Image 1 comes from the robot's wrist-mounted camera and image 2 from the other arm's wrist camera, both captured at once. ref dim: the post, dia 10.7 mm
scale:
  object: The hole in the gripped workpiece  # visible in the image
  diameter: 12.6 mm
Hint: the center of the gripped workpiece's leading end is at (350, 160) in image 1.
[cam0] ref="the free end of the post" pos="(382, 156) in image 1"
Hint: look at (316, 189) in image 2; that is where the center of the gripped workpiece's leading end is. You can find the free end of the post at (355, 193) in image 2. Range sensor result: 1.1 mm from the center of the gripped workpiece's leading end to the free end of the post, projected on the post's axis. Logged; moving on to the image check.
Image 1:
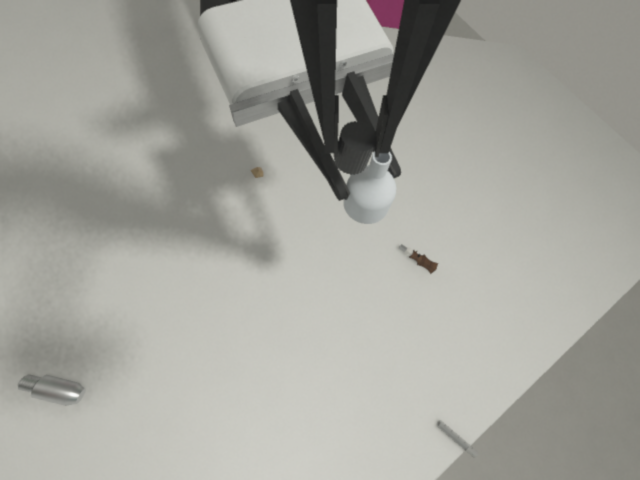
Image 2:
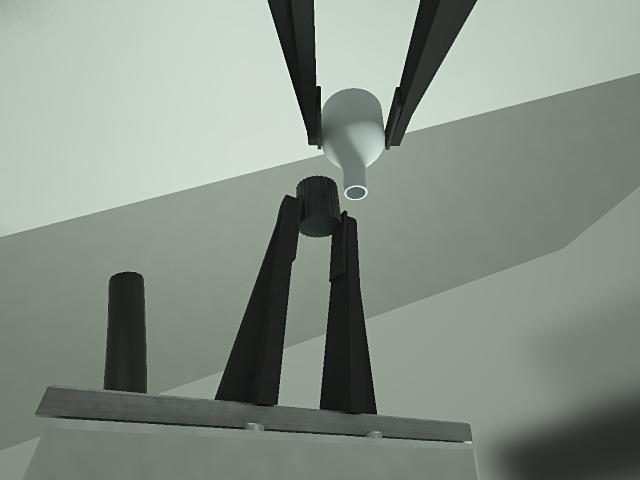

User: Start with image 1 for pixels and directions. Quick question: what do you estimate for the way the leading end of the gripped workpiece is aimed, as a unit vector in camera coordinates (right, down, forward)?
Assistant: [-0.15, 0.39, 0.91]

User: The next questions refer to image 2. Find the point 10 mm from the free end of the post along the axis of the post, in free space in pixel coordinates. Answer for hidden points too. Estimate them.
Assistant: (356, 211)

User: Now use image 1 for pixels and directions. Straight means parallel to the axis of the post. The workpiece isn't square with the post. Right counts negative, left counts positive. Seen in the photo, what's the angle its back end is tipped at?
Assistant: -5°

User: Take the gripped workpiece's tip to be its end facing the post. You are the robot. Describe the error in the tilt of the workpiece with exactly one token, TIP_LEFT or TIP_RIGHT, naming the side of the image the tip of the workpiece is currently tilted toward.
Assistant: TIP_LEFT

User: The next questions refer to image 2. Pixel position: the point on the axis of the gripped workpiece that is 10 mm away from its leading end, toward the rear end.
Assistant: (318, 208)

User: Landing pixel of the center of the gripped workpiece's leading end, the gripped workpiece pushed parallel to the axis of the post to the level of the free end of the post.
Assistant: (316, 187)

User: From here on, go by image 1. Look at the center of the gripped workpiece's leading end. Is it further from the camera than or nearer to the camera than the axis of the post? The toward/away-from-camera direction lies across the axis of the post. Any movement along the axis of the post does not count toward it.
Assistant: nearer

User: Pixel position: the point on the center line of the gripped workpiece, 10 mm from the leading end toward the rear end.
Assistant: (354, 148)

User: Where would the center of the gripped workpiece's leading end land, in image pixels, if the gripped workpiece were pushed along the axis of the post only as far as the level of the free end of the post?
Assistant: (350, 161)

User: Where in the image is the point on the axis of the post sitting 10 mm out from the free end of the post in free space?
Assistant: (386, 144)

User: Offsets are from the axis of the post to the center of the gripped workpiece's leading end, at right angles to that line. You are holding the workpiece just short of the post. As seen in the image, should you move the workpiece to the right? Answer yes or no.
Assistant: Yes

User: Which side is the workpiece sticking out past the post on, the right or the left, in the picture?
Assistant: left
